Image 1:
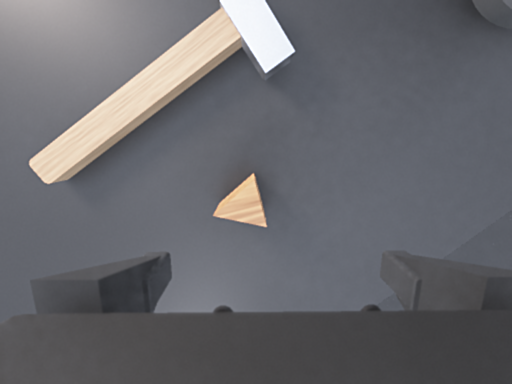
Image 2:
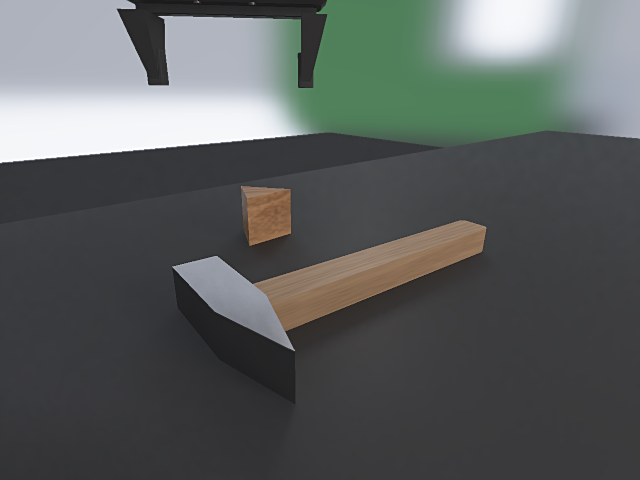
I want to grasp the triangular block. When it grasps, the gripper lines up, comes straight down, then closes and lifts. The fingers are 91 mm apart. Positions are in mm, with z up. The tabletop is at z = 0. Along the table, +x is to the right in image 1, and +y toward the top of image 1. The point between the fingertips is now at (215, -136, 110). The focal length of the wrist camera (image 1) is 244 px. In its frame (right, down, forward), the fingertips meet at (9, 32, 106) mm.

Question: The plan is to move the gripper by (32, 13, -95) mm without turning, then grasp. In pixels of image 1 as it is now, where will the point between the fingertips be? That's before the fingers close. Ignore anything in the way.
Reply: (306, 191)

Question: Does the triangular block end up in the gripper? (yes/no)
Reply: no

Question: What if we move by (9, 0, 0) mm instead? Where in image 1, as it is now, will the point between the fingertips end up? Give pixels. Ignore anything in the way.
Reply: (298, 265)

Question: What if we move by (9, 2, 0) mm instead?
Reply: (297, 260)

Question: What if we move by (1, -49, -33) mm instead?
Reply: (271, 312)

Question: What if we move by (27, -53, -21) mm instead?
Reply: (318, 331)
